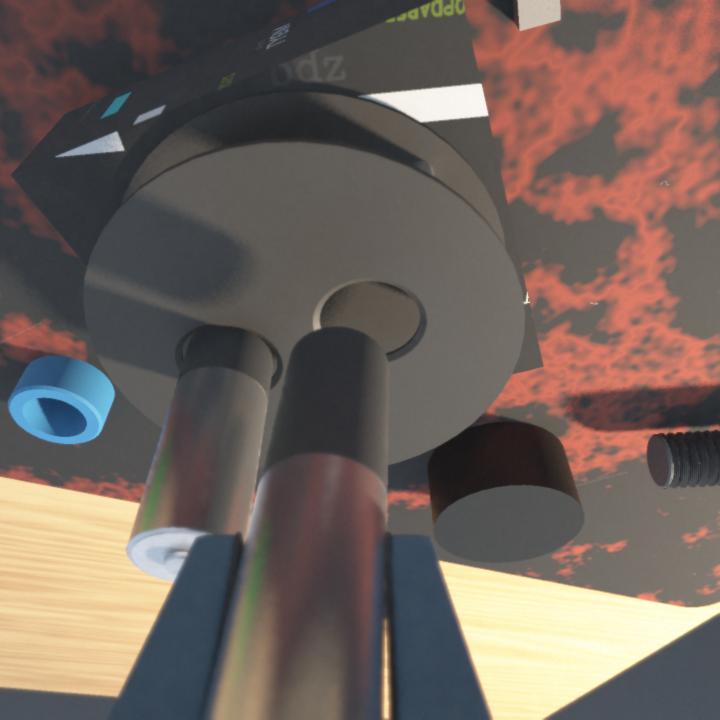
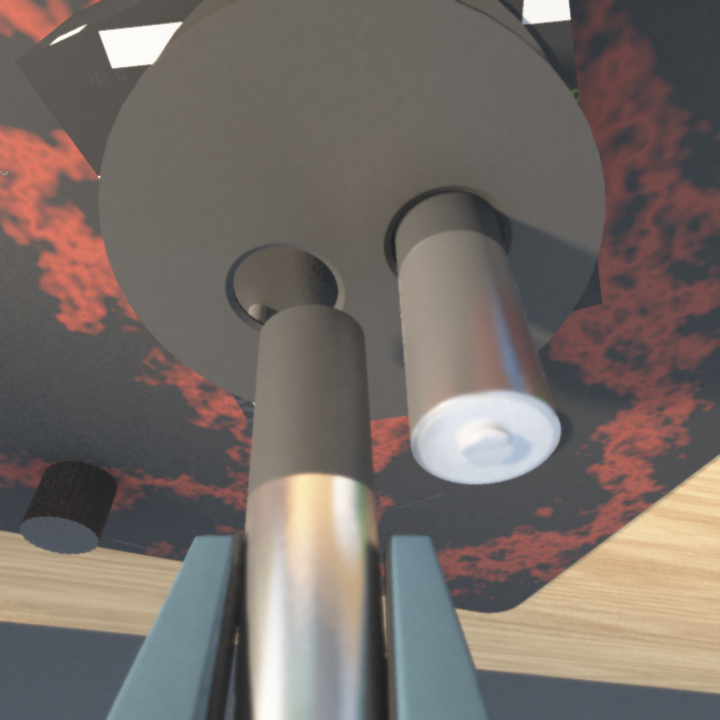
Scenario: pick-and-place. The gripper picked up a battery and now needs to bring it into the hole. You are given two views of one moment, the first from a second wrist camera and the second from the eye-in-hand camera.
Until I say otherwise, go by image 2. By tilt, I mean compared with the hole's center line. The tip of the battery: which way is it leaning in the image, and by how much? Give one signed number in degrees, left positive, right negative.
4°

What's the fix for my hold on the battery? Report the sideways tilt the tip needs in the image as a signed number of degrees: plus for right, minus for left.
4°

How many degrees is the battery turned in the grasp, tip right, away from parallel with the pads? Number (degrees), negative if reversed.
-3

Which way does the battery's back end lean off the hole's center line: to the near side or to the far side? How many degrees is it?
far side, 7 deg
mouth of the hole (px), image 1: (369, 324)
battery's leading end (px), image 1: (338, 366)
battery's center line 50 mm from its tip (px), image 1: (306, 628)
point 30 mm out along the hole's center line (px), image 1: (372, 445)
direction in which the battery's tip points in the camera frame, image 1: [0.05, -0.60, 0.80]
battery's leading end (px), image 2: (312, 339)
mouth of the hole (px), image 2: (285, 293)
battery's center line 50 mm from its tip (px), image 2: (311, 648)
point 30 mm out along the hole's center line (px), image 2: (267, 414)
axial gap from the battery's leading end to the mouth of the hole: 12.4 mm
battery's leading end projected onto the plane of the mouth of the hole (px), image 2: (316, 295)
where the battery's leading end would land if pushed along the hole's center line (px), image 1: (340, 322)

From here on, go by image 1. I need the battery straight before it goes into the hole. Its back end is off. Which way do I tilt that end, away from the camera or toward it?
Away from the camera.

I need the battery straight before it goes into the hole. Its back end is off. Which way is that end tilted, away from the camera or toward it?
Toward the camera.

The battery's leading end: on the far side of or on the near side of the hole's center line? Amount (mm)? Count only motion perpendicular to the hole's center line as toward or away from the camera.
near side, 0.3 mm
